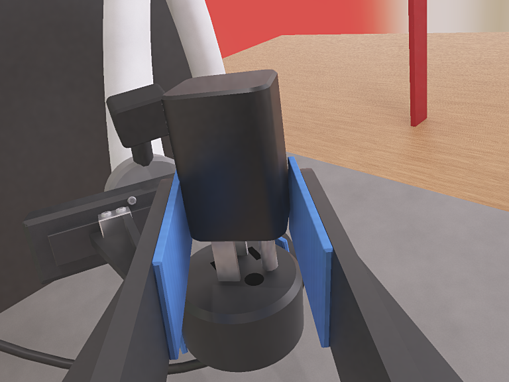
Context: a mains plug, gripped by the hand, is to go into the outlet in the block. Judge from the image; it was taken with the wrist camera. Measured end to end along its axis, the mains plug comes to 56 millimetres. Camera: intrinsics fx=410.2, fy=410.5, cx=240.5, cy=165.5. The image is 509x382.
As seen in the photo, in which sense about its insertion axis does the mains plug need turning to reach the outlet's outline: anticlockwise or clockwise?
clockwise
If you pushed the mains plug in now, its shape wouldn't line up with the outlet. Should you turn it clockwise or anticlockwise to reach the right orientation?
Turn it clockwise.
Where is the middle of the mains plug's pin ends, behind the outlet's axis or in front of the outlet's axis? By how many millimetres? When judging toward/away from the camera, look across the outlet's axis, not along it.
0.4 mm in front
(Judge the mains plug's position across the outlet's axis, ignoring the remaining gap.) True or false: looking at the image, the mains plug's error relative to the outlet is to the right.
True
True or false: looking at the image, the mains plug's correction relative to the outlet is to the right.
False
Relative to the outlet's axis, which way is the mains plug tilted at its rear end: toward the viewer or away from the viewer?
away
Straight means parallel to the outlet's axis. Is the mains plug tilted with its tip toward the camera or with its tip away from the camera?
It's tilted 2° with its tip toward the camera.
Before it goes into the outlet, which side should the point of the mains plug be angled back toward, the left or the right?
It should be angled back toward the left.
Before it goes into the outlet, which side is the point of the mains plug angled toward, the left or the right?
It's angled toward the right.
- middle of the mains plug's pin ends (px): [250, 267]
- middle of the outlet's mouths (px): [244, 268]
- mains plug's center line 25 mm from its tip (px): [239, 192]
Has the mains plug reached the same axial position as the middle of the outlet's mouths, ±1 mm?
yes
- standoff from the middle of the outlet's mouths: 0.7 mm
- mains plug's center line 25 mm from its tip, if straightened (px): [243, 193]
